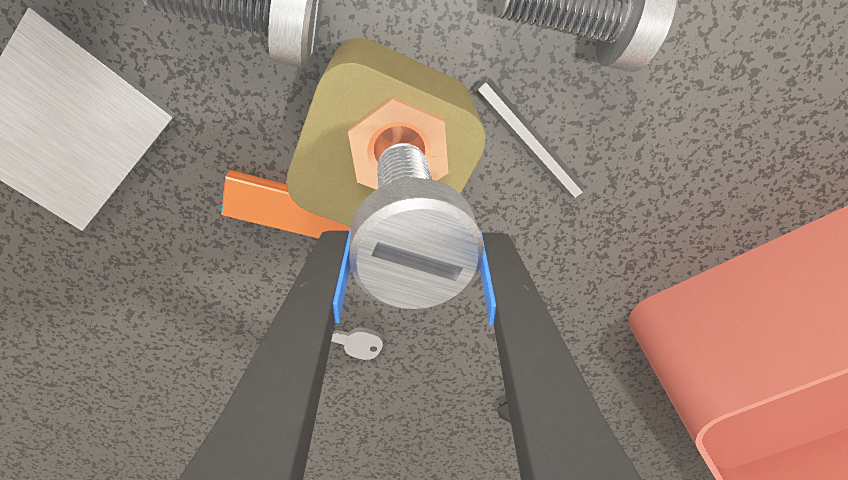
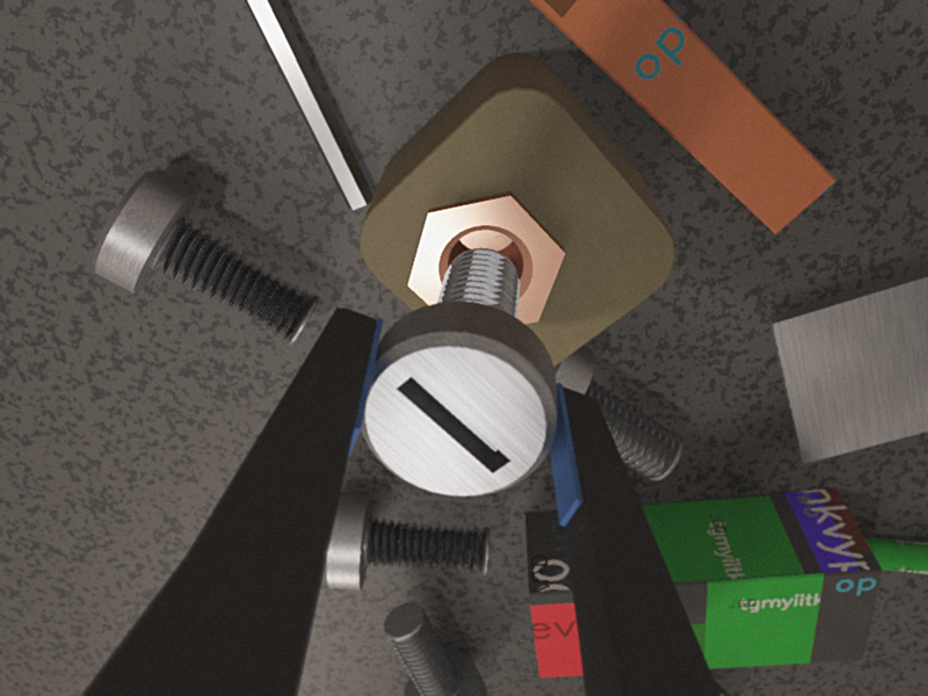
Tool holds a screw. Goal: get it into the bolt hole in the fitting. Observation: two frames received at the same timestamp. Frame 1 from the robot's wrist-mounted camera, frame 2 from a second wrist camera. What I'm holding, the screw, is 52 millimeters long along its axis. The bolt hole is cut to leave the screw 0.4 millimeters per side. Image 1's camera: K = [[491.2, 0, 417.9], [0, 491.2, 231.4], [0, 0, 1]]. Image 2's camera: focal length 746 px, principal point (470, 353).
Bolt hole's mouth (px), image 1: (399, 153)
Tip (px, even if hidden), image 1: (402, 165)
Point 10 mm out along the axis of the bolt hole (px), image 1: (399, 166)
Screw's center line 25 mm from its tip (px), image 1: (408, 204)
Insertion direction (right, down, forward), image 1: [-0.03, -0.53, 0.85]
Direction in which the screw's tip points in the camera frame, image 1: [-0.10, -0.53, 0.84]
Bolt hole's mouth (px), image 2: (485, 269)
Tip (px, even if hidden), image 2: (482, 281)
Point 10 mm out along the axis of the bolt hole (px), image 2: (484, 290)
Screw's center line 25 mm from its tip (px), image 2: (471, 339)
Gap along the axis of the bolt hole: 8.0 mm
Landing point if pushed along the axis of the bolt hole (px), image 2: (483, 265)
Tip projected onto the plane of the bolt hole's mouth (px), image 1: (402, 155)
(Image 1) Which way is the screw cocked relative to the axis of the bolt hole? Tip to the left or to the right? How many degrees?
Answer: 4° left
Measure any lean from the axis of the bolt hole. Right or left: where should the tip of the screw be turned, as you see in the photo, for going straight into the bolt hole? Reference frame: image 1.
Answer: right
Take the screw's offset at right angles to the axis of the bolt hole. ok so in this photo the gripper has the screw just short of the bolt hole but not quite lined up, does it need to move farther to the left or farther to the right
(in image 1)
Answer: farther to the left
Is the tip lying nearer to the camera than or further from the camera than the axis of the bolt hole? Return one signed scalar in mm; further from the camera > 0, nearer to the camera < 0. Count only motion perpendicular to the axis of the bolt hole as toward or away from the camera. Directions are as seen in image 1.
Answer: 0.8
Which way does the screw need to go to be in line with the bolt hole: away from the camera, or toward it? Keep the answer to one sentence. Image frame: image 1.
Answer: It needs to go toward the camera.
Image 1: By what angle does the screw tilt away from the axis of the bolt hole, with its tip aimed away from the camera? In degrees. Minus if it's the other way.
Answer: 0
